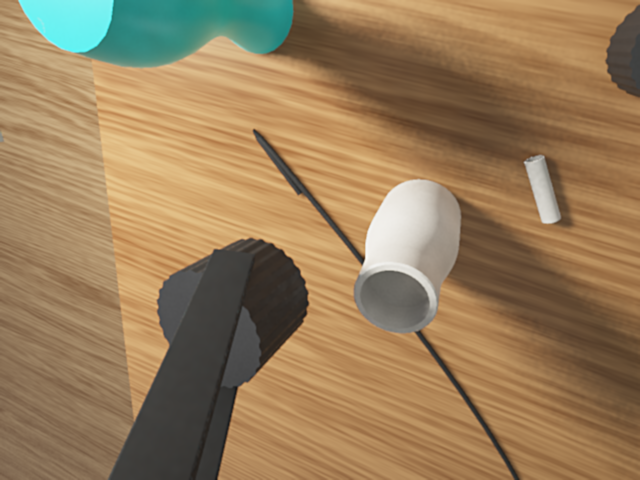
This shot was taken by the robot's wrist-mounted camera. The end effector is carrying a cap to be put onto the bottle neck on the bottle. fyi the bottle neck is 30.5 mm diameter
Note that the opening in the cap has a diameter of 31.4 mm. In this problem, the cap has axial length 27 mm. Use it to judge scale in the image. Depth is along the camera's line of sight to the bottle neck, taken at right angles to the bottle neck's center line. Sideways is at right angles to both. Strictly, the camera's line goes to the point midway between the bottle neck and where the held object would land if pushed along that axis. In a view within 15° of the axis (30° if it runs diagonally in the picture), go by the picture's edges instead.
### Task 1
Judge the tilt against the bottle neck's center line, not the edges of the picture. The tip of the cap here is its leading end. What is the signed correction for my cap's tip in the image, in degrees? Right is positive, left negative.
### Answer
-8°

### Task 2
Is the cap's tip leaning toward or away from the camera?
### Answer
It's leaning away from the camera.

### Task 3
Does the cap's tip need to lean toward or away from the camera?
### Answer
It needs to lean toward the camera.

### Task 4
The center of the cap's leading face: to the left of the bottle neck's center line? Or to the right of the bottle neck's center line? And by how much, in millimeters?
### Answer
Left, 42 mm

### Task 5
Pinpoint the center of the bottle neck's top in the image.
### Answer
(393, 300)

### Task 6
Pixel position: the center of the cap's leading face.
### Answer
(261, 288)

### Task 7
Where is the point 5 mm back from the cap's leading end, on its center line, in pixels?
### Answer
(252, 295)

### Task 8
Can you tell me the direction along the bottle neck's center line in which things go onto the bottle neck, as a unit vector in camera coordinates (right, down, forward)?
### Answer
[0.34, -0.42, 0.84]

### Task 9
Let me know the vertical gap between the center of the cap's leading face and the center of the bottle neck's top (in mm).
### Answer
20 mm

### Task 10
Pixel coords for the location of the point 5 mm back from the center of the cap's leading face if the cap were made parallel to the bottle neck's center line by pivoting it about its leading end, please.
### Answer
(253, 297)

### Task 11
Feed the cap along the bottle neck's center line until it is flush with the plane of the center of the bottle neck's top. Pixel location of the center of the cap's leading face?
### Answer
(286, 259)
